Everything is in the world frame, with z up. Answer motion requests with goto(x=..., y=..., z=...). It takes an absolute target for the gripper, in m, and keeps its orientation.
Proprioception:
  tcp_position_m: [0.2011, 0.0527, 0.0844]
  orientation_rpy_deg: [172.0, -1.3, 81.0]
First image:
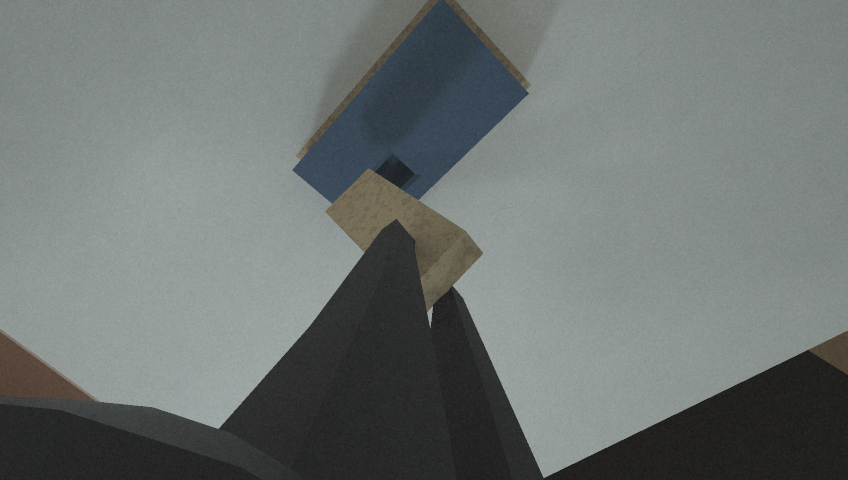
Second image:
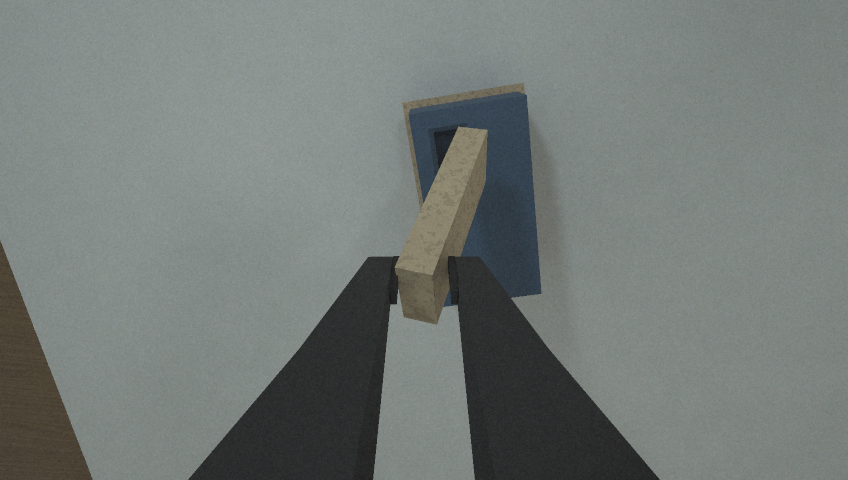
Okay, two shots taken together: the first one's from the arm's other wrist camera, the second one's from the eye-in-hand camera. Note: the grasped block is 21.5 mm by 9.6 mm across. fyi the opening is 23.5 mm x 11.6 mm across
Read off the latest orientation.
[172.0, -1.3, 81.0]
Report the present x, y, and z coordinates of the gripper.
[0.2011, 0.0527, 0.0844]
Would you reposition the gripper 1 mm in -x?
goto(x=0.2001, y=0.0527, z=0.0844)
